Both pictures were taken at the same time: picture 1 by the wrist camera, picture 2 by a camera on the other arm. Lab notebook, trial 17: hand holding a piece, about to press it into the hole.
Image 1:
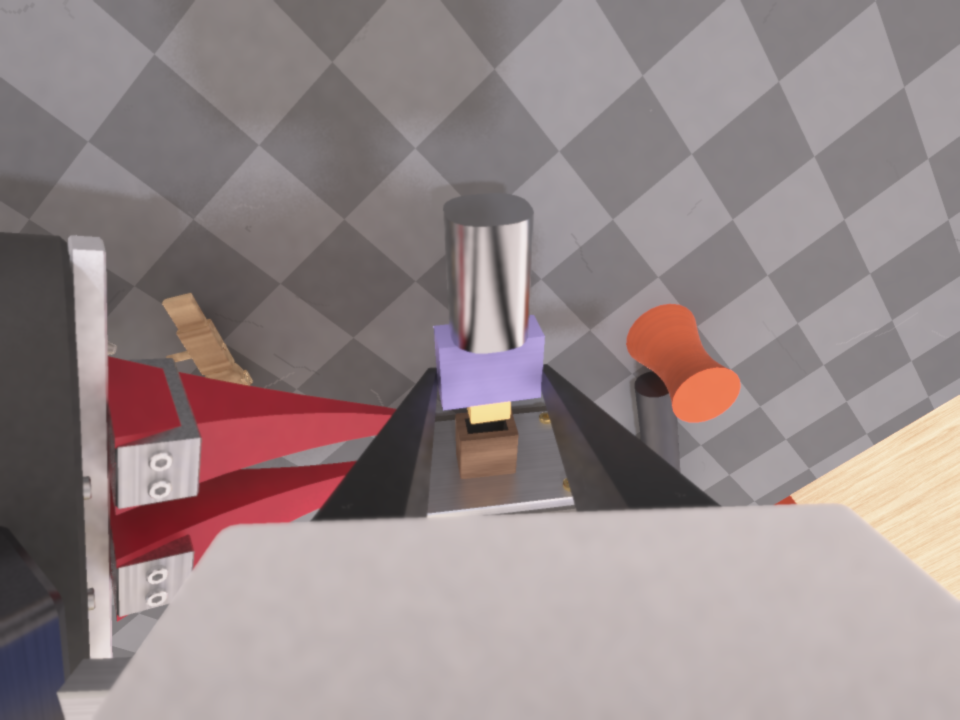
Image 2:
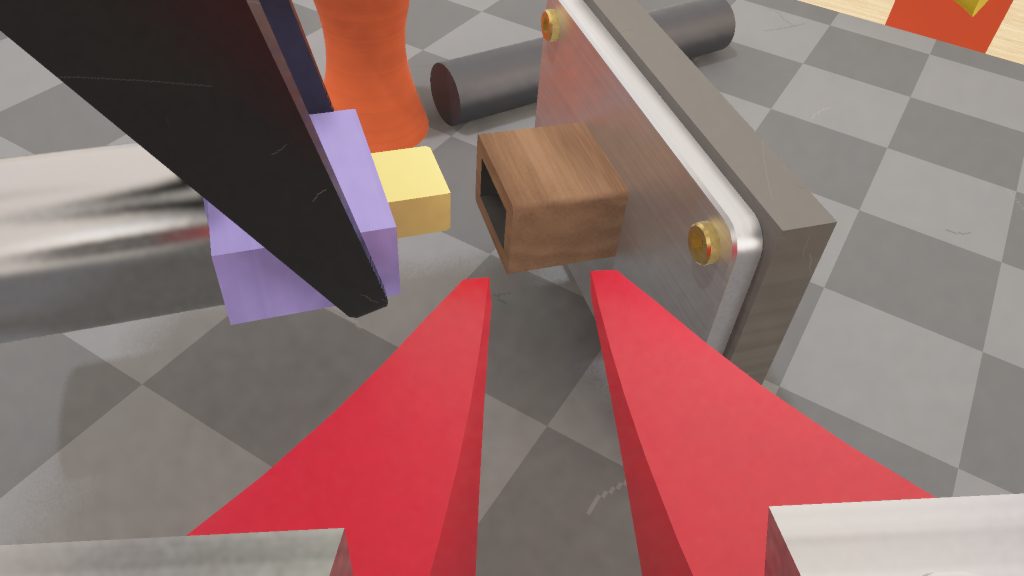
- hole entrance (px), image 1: (486, 424)
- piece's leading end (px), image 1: (488, 414)
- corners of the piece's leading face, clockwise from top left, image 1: (468, 410), (504, 405), (509, 418), (472, 423)
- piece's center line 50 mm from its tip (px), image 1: (488, 286)
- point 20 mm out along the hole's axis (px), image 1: (487, 380)
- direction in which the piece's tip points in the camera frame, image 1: [0.01, 0.81, 0.59]
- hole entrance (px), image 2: (492, 203)
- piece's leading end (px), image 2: (440, 186)
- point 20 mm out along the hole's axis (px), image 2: (373, 219)
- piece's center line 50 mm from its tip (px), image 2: (100, 236)
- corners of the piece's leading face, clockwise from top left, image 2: (430, 147), (450, 192), (450, 227), (430, 181)
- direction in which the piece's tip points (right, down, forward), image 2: [0.95, -0.18, 0.26]
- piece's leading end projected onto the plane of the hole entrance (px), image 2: (494, 179)
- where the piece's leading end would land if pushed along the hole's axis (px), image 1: (488, 433)

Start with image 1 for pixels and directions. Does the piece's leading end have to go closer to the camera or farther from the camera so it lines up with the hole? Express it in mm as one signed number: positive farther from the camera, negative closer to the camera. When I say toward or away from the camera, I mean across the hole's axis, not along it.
5.0

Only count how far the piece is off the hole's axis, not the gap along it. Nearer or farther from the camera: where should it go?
farther

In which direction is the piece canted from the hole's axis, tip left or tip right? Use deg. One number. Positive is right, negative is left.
1.3

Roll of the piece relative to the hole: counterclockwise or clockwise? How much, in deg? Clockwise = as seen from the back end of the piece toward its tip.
counterclockwise, 1.9°

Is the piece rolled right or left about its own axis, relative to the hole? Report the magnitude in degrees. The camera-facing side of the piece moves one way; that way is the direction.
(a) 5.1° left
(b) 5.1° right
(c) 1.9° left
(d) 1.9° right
d

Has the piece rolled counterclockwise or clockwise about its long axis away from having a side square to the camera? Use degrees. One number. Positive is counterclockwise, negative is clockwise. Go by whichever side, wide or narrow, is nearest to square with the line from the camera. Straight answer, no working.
11.4

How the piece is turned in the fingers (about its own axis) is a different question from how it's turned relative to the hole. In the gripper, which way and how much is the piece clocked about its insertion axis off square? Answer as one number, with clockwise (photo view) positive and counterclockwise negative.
-8.7°

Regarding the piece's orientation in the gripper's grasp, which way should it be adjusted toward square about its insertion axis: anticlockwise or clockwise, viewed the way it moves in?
Clockwise

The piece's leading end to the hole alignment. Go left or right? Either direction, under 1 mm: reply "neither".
neither

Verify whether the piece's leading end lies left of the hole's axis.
no

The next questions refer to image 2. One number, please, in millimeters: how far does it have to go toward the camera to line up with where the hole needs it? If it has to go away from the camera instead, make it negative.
-3.3 mm

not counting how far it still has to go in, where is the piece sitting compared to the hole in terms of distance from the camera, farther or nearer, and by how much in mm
nearer, 3.3 mm

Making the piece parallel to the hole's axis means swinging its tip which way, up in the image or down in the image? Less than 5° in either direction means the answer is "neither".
neither

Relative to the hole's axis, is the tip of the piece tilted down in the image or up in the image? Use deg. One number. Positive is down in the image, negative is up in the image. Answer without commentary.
-0.8

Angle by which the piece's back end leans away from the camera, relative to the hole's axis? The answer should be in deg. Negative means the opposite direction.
-1.0
